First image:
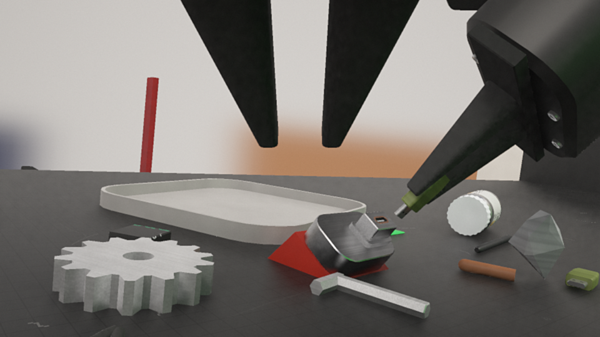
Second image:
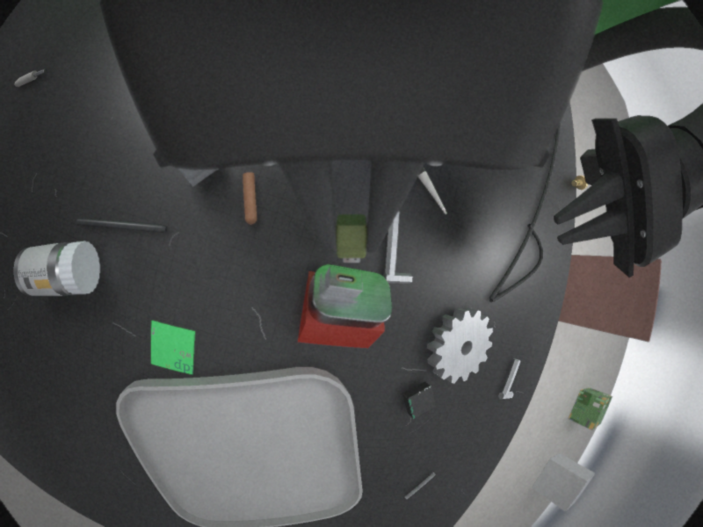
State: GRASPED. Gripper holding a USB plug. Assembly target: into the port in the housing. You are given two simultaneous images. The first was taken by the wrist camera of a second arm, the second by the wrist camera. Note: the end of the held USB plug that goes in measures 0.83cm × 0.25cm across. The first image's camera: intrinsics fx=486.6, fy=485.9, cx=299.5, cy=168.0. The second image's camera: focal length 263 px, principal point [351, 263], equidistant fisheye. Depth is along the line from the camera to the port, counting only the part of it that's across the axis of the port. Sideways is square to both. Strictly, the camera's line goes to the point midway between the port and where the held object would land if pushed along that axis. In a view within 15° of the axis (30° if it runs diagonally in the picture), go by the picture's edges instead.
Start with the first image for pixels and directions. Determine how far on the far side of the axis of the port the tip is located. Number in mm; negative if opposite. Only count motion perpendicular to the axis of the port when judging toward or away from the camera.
-1.9

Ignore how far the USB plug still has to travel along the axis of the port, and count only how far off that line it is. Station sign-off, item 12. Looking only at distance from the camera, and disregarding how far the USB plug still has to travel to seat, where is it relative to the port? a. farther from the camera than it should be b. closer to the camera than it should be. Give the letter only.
b

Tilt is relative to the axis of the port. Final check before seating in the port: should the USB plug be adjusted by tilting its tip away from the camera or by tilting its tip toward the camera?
It should be adjusted by tilting its tip 19° away from the camera.

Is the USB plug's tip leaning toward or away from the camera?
It's leaning toward the camera.

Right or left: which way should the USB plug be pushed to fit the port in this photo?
It should be pushed to the left.

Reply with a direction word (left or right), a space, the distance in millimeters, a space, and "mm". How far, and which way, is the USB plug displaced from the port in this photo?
right 5.0 mm

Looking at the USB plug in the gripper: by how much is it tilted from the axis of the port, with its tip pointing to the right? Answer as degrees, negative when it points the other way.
-8

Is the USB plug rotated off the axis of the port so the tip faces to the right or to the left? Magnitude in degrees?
left, 8 deg
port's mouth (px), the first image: [381, 219]
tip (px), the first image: [397, 216]
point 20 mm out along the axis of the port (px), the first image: [405, 190]
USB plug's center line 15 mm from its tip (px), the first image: [421, 194]
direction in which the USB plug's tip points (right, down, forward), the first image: [-0.70, 0.70, 0.16]
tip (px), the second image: [351, 260]
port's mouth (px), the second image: [346, 278]
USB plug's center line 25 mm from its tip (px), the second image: [351, 227]
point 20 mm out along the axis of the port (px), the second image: [361, 256]
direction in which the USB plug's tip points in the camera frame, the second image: [0.00, 0.53, 0.85]
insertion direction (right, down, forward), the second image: [-0.35, 0.51, 0.79]
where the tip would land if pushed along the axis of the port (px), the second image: [345, 268]
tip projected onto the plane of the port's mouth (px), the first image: [388, 227]

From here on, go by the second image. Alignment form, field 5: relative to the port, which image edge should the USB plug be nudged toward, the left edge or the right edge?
Right edge

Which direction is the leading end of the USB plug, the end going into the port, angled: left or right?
right

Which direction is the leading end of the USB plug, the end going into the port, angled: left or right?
right
